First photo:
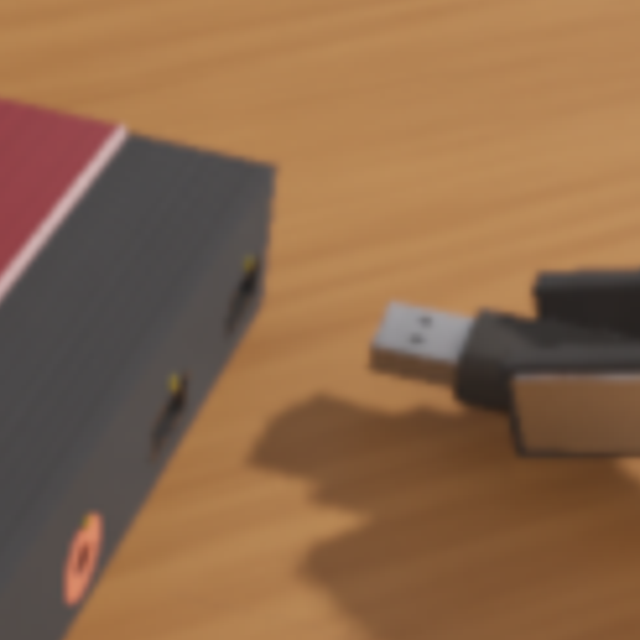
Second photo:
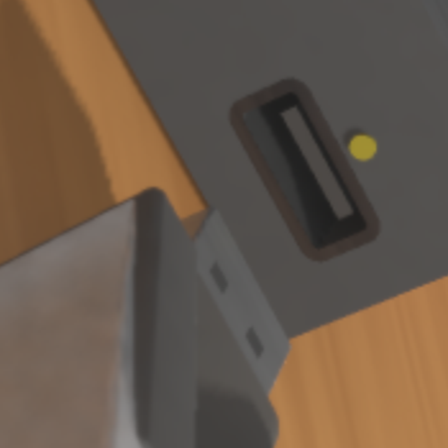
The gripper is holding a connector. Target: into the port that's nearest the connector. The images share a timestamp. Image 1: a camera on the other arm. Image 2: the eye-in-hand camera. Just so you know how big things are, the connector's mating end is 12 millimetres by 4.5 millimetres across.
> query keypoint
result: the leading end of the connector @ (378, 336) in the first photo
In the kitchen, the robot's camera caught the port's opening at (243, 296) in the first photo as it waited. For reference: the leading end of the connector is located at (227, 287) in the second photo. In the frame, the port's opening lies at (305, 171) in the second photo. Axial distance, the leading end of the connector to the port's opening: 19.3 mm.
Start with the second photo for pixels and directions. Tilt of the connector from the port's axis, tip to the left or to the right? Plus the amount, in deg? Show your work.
Tip at (227, 287)
10 mm back along its center line: (194, 348)
If it were straight, that would be at (188, 348)
The difference has a component of 5.4 px to the right
At about 14.38 px/mm, that's 5.4 / 14.38 = 0.4 mm
Its back end leans asin(0.4 / 10) = 2° that way, so its tip points to the left
=> left, 2°
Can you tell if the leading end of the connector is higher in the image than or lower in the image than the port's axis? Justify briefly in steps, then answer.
Tip at (227, 287), port at (305, 171)
Gap along the axis ≈ 19.3 mm
Pushed straight in, it lands at (292, 184)
Its miss has a component of 14.4 px toward the bottom of the picture
Scale that way ≈ 11.97 px/mm
Offset = 14.4 / 11.97 = 1.2 mm
=> lower
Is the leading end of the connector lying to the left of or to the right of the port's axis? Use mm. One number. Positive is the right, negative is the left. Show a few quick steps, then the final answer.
Tip at (227, 287), port at (305, 171)
Gap along the axis ≈ 19.3 mm
Pushed straight in, it lands at (292, 184)
Its miss has a component of 12.1 px to the left
Scale that way ≈ 12.62 px/mm
Offset = 12.1 / 12.62 = 1.0 mm
=> -1.0
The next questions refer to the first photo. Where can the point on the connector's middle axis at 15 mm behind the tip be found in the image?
(488, 358)
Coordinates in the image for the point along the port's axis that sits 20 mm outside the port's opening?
(384, 330)
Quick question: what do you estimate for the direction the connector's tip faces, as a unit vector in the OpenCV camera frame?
[-0.93, -0.17, 0.32]
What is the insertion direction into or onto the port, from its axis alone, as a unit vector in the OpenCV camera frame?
[-0.92, -0.21, 0.32]
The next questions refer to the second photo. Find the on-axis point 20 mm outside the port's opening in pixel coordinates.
(238, 277)
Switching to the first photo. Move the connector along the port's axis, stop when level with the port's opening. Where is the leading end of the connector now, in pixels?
(243, 302)
